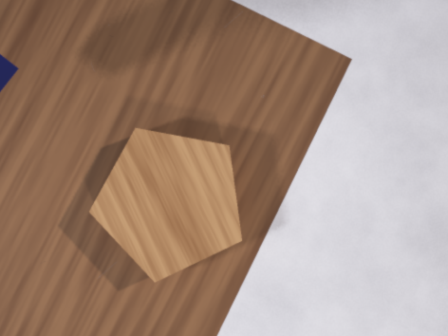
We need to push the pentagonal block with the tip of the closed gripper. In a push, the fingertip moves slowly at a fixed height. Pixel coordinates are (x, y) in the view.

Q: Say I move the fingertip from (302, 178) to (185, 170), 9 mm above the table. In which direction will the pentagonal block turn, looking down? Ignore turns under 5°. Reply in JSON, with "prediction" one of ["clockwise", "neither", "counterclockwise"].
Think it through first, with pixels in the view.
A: In the view, it goes mostly left.
The center of mass is at (170, 200).
The push's line passes above the center of mass.
Pushing left, above the center of mass, turns it counterclockwise.
Answer: {"prediction": "counterclockwise"}
